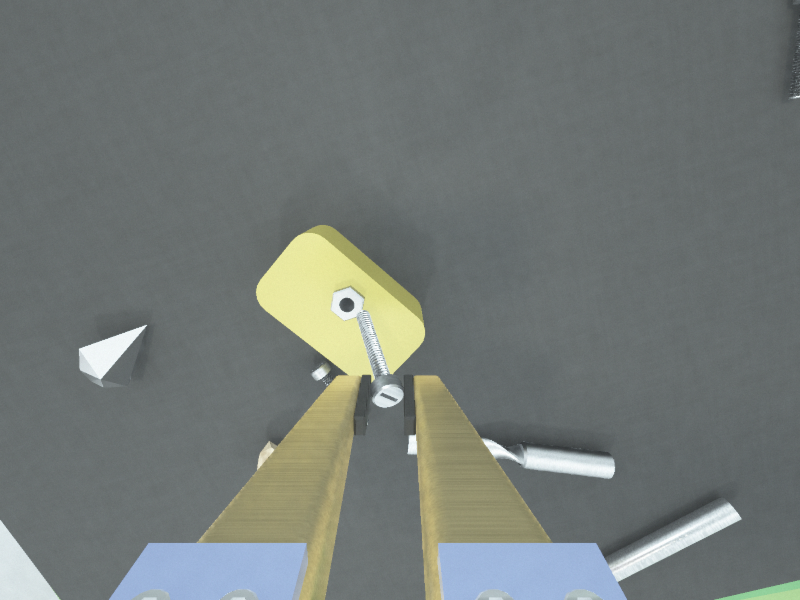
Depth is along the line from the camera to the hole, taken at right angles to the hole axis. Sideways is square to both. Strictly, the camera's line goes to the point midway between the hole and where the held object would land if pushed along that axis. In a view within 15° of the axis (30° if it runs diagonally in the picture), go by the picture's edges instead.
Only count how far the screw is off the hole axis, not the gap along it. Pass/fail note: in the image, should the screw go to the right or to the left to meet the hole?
To the left

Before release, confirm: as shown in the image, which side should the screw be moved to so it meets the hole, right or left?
Left

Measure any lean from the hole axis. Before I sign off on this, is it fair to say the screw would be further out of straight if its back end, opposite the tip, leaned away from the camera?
Yes

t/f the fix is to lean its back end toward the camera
true

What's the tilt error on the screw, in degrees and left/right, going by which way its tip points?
21.7° left

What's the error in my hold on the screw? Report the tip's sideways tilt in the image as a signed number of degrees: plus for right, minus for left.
-21.7°
